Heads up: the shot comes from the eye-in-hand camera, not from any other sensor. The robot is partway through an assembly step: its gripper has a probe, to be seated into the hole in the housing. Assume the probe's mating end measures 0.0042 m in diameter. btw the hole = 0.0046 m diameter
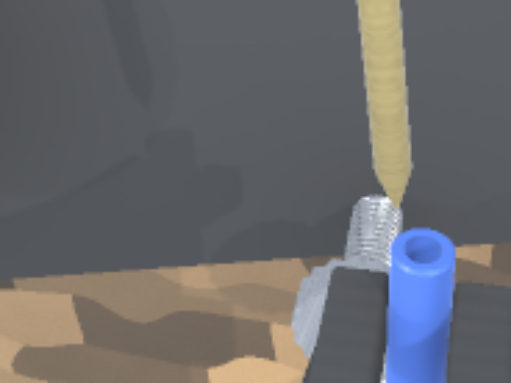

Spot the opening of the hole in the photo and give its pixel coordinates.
x=423, y=249
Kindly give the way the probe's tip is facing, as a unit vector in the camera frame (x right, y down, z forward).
[0.10, 0.81, 0.58]
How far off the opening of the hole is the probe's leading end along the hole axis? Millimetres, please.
7 mm
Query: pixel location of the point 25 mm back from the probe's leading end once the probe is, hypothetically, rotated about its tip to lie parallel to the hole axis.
x=403, y=23
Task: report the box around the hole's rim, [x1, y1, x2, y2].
[403, 235, 442, 263]
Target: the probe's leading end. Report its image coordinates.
x=396, y=206
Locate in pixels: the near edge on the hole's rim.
x=422, y=263
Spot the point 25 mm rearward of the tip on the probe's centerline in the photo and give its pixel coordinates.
x=381, y=33
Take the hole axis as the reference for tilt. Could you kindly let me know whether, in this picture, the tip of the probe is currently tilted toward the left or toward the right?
The tip is tilted toward the right.
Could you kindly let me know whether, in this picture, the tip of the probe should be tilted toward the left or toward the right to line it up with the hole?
The tip should be tilted toward the left.
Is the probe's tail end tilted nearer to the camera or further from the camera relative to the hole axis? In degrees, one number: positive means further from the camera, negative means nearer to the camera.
-4
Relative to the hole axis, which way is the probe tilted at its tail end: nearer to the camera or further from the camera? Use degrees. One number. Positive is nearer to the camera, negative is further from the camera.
4
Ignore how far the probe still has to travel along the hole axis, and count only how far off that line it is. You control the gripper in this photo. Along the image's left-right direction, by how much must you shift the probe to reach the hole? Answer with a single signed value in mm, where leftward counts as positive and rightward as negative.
-3 mm
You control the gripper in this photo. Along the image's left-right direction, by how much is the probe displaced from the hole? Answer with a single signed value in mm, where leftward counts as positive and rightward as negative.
+3 mm
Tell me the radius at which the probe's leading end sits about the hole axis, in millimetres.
3 mm
